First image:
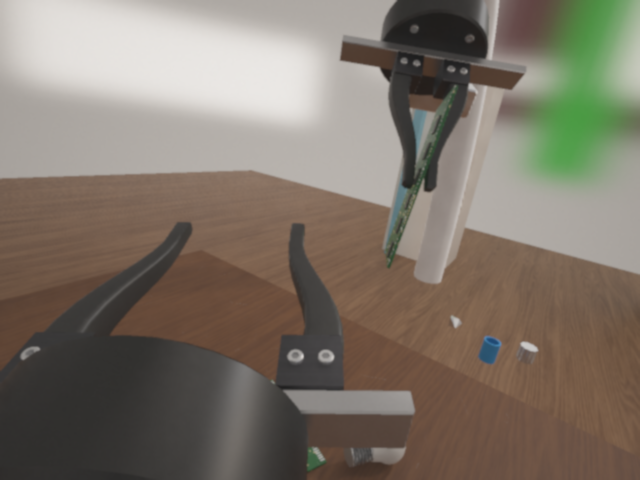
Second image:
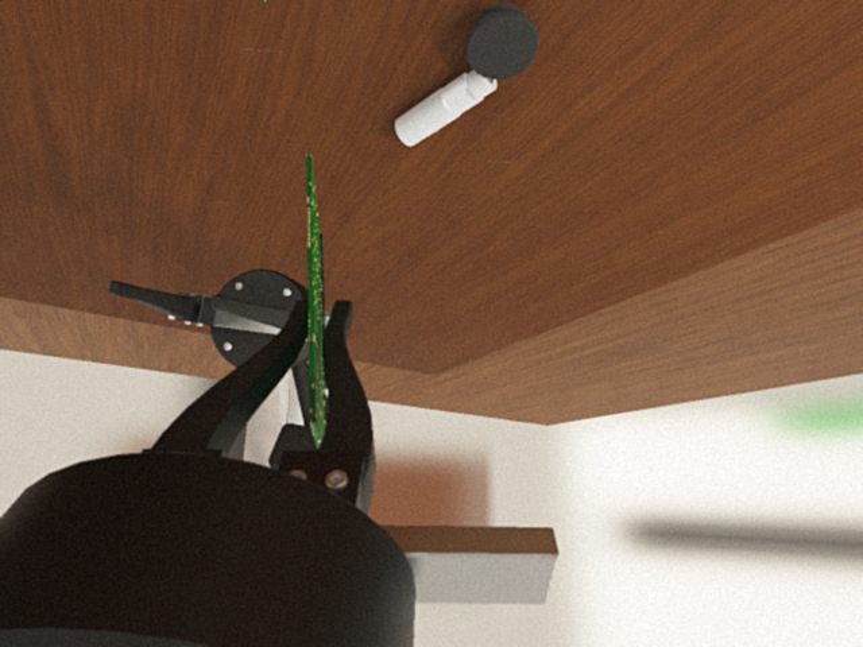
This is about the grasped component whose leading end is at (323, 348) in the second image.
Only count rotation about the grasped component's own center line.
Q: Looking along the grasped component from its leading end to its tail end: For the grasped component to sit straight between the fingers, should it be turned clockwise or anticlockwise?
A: anticlockwise
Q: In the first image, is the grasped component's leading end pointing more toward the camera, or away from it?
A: toward
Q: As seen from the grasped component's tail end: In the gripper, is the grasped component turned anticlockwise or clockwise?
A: anticlockwise
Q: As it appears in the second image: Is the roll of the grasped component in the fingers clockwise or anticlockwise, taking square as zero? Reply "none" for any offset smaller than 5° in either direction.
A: anticlockwise
